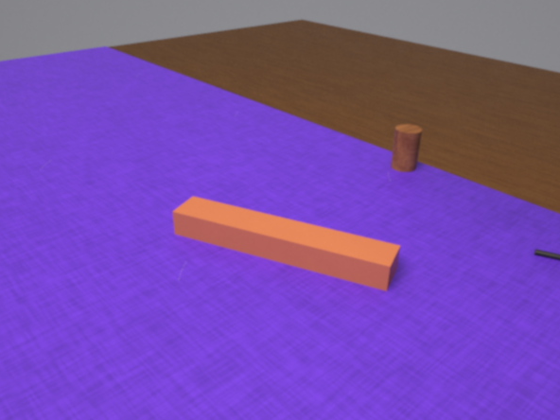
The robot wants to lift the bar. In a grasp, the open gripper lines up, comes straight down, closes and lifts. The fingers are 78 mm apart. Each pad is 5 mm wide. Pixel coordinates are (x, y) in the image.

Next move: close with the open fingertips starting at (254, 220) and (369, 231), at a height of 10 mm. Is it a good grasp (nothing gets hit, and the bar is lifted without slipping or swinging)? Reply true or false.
false
